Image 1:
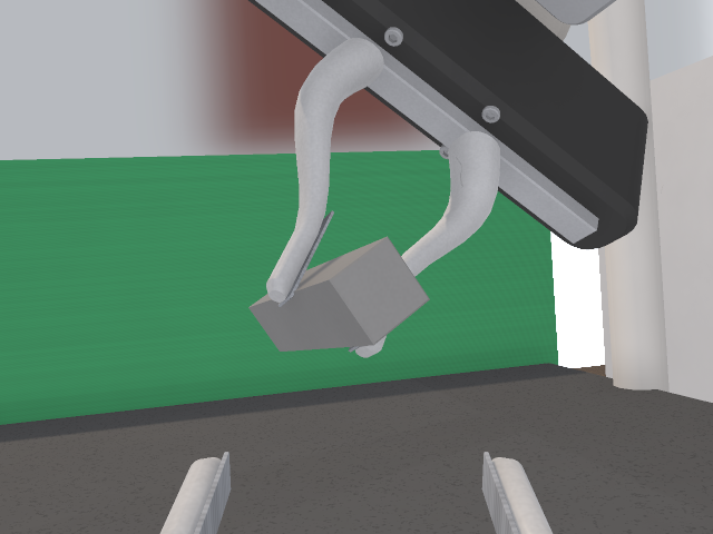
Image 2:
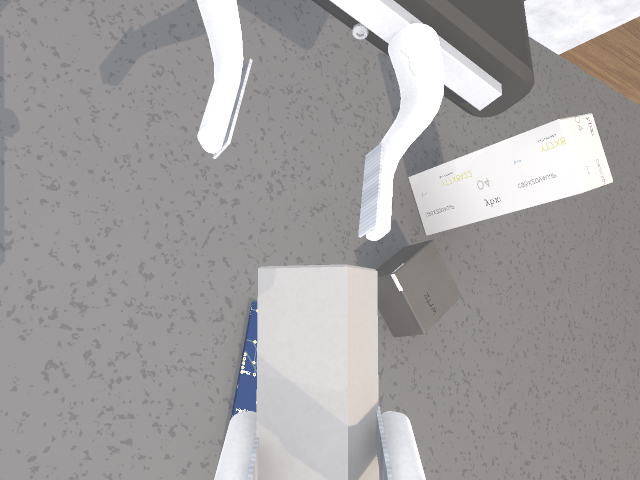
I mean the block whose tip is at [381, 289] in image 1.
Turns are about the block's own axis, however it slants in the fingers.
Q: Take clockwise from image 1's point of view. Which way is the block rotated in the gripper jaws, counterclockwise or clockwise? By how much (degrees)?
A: 23° clockwise

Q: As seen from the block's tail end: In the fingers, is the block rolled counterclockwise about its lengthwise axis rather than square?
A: Yes

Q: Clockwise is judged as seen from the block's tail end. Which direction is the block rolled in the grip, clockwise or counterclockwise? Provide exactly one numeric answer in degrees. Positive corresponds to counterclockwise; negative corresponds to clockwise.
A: +23
